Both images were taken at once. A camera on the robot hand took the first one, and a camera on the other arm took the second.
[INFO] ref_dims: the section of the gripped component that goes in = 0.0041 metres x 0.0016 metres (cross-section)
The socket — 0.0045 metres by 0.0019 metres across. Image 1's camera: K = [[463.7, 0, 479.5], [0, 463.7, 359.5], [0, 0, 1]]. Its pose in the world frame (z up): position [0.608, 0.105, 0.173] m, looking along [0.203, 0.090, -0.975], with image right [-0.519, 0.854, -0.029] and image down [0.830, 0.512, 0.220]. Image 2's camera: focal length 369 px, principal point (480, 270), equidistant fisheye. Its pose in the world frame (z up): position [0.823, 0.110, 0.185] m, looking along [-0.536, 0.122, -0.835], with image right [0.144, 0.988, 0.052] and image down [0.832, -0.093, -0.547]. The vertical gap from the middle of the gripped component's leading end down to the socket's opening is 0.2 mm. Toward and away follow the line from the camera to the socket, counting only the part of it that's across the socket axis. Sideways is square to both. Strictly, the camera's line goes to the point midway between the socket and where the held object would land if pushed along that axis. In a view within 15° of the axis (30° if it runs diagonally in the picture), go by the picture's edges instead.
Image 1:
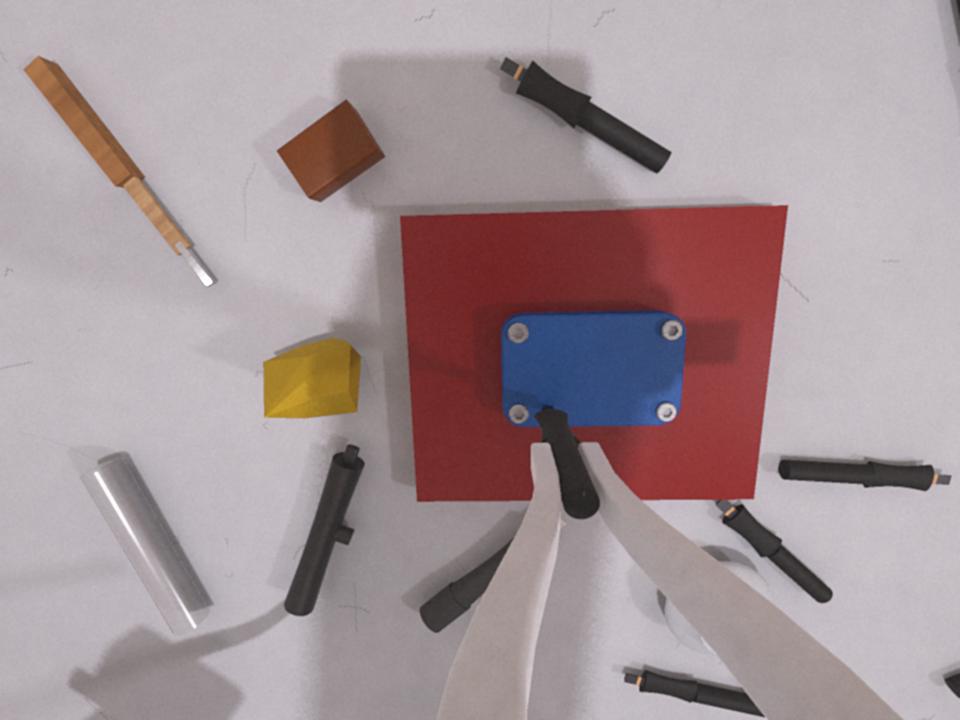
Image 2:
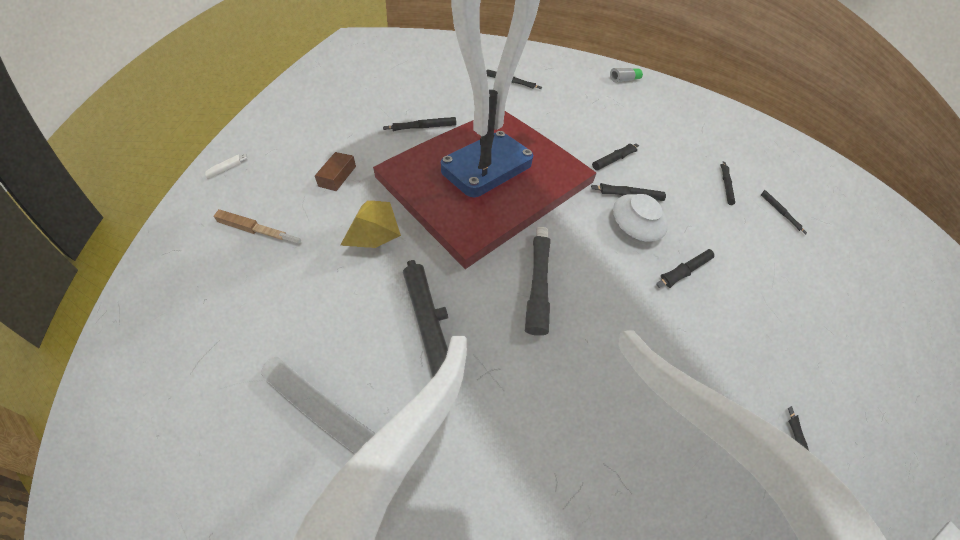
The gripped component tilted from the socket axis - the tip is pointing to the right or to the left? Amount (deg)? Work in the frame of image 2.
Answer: 0 degrees
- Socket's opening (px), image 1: (548, 408)
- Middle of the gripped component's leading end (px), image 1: (548, 408)
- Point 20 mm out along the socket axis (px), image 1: (555, 429)
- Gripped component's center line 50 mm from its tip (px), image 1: (571, 476)
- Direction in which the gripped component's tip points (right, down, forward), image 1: [0.03, -0.22, 0.97]
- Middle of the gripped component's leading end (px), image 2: (484, 174)
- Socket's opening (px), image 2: (484, 174)
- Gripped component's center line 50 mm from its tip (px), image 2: (489, 111)
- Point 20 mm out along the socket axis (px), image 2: (486, 151)
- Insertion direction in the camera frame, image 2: [-0.05, 0.55, 0.84]
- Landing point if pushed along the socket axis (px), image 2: (484, 174)
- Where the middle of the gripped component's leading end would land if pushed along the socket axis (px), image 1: (548, 408)
